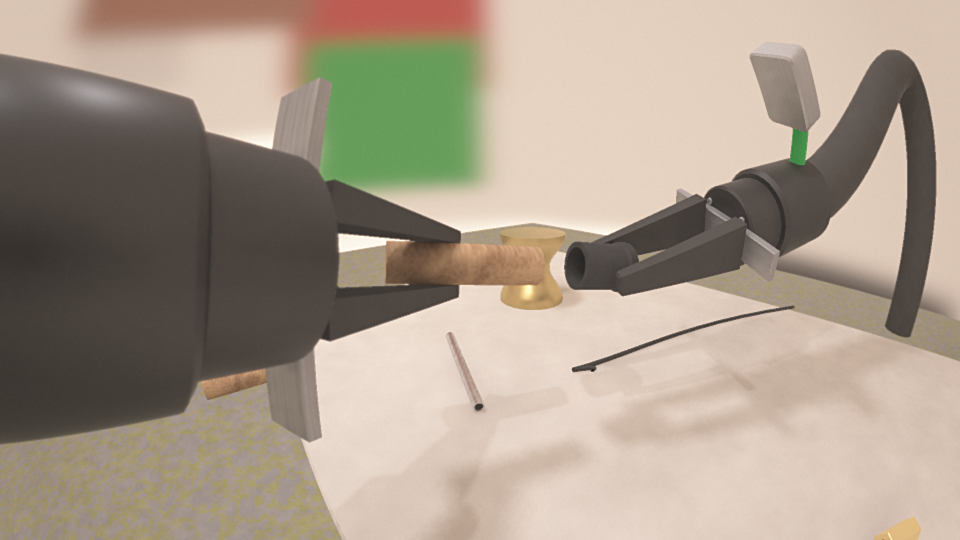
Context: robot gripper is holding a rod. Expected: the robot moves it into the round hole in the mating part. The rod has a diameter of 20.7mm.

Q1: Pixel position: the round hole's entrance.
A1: (575, 265)
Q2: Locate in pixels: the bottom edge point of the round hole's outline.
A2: (574, 284)
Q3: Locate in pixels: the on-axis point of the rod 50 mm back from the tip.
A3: (443, 263)
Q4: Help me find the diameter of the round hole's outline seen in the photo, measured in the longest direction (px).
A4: 37 px
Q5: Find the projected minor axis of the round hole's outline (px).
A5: 19 px
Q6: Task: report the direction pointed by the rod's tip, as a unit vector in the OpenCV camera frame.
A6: [0.96, 0.03, 0.29]
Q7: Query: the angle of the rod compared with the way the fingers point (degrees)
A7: 48°
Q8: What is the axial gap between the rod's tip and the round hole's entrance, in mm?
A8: 26.1 mm
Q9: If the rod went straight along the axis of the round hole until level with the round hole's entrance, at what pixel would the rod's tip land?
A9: (577, 267)
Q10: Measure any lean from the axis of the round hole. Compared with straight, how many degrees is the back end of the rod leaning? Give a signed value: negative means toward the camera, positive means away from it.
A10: -2°
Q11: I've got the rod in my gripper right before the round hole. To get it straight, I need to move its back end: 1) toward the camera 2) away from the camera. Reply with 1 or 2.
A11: 2
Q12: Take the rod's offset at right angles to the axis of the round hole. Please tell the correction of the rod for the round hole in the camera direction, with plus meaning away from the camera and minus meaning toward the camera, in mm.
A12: +2.5 mm
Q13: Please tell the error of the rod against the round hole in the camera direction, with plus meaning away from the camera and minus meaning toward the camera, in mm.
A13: -2.5 mm
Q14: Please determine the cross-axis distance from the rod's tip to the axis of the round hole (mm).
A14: 2.7 mm
